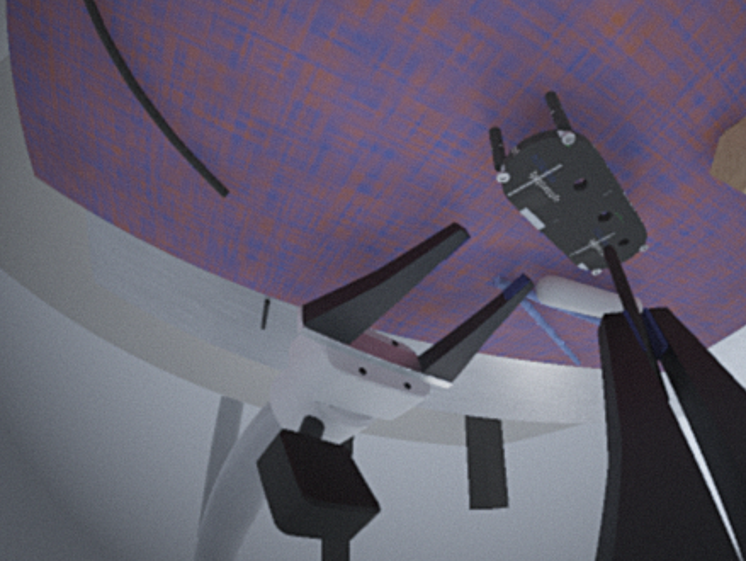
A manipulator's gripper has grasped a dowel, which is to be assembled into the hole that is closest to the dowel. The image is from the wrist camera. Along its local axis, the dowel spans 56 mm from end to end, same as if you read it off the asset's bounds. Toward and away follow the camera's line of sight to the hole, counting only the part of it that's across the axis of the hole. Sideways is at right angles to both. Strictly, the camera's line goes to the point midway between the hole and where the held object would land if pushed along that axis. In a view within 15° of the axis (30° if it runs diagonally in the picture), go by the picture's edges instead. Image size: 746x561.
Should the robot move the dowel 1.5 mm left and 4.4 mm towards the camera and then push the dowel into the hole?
No. Swing the dowel's back end 2° left and 3° towards the camera, pivoting on its tip. Then make that move, and guide it straight in.
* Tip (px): x=607, y=246
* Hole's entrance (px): x=580, y=185
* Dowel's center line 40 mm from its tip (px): x=647, y=354
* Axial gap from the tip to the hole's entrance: 26.8 mm
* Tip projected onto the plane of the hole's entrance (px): x=587, y=190
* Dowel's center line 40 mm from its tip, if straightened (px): x=641, y=354
